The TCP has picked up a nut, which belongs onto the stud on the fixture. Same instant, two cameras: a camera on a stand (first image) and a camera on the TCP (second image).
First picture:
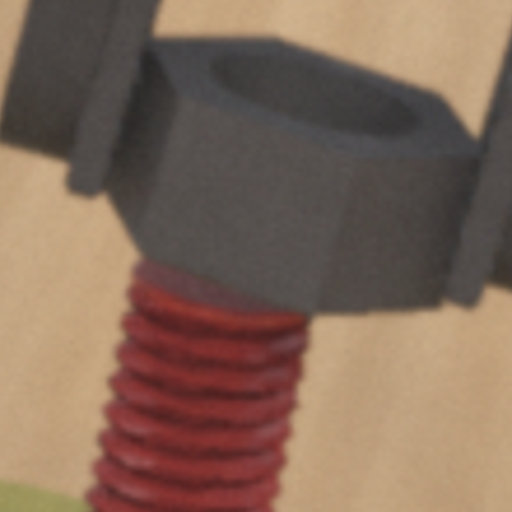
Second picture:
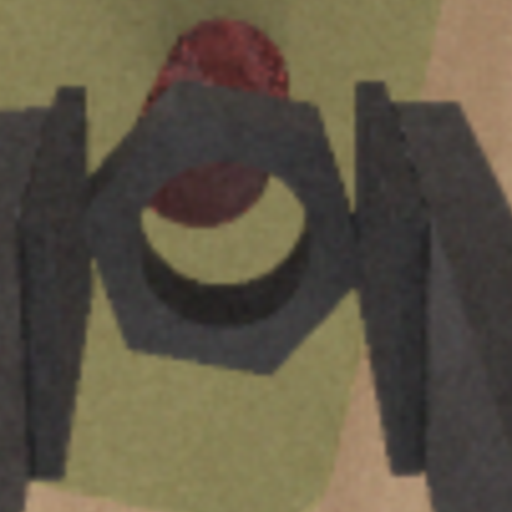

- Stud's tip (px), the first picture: (225, 280)
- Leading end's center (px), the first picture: (267, 251)
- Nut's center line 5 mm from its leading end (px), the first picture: (295, 159)
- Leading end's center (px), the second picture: (223, 205)
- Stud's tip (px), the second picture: (198, 161)
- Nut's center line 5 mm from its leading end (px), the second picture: (223, 228)
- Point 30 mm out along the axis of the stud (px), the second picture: (146, 314)
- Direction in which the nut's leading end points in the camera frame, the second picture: [0.01, -0.26, 0.97]
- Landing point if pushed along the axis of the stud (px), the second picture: (226, 194)
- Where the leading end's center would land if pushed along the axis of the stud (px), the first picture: (257, 301)
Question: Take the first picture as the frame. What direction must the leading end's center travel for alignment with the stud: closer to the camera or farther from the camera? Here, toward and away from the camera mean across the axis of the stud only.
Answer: Farther
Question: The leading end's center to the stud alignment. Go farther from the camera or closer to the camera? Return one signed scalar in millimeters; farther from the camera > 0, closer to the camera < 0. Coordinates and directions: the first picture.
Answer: +2.3
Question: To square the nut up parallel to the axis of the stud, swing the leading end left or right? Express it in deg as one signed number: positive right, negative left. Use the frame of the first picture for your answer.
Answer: +5
